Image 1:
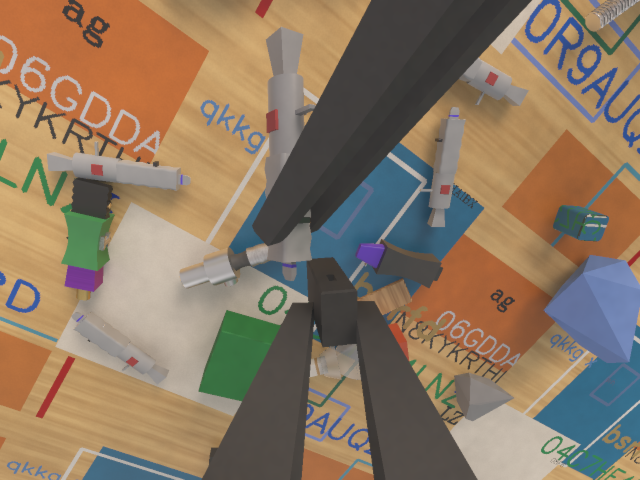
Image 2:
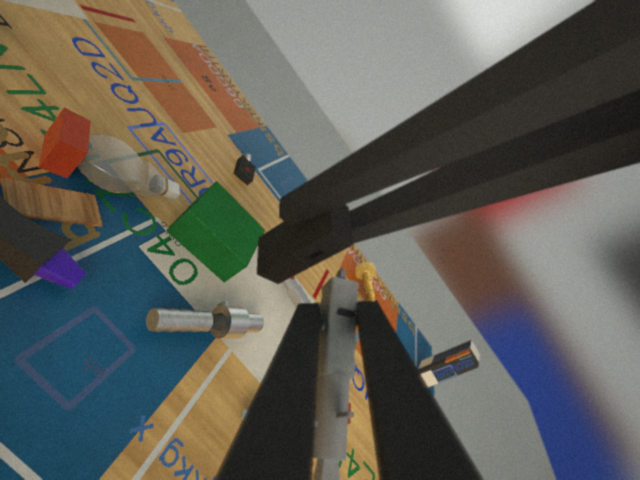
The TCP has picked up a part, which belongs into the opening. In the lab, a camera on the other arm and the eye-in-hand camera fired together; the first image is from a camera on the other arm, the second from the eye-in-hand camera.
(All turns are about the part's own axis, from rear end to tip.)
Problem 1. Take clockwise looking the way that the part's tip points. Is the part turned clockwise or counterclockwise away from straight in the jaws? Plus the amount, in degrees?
24.1° clockwise
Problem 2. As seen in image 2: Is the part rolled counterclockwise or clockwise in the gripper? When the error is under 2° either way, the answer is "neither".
clockwise
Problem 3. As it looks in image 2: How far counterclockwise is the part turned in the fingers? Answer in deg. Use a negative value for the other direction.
-24.1
